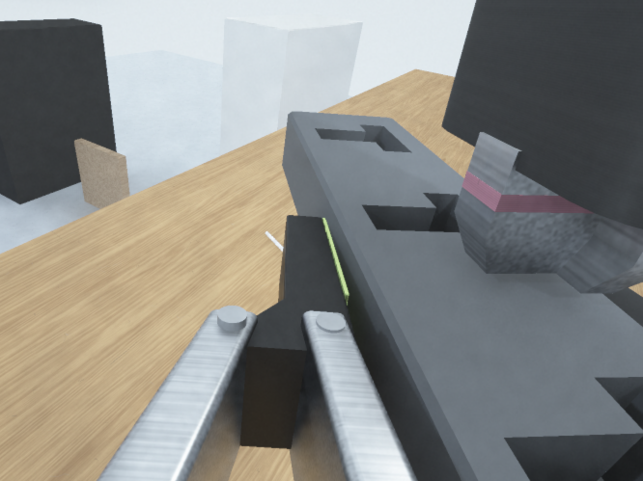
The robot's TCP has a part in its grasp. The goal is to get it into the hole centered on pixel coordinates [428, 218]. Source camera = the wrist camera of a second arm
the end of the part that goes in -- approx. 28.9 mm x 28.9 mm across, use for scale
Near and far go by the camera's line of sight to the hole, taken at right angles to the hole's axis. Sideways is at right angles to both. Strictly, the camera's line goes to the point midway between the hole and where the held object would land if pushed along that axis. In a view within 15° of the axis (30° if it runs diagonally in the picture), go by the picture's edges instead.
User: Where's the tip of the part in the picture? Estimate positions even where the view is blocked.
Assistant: (524, 262)
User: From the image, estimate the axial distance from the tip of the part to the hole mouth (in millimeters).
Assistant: 3
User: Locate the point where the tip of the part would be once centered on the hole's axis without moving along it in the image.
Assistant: (431, 209)
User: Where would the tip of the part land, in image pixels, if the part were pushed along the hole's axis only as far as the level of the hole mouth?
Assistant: (518, 272)
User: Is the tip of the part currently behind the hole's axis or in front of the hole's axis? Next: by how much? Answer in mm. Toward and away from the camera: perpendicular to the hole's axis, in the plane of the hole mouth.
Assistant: 11 mm in front
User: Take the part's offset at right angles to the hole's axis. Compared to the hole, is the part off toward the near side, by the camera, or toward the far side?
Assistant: Toward the near side, 11 mm.
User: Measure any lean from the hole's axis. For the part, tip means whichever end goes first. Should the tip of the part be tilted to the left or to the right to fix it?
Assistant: The tip should be tilted to the left.
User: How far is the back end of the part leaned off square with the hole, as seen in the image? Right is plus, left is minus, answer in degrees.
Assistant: -3°
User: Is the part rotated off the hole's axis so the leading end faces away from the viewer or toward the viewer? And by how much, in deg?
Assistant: 1 degree toward
